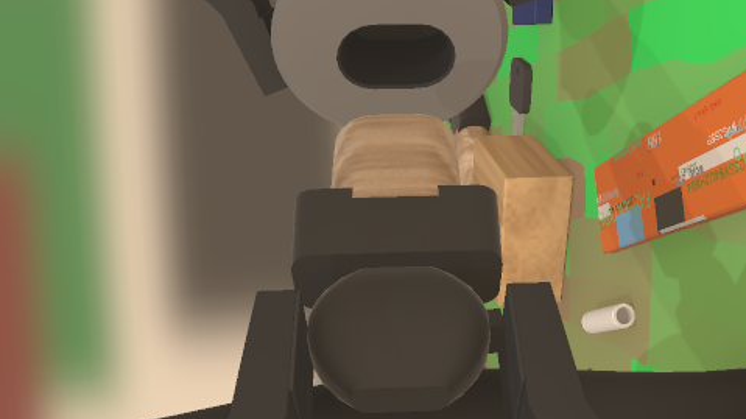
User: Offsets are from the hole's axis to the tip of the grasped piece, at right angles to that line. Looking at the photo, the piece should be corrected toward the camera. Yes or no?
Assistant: Yes
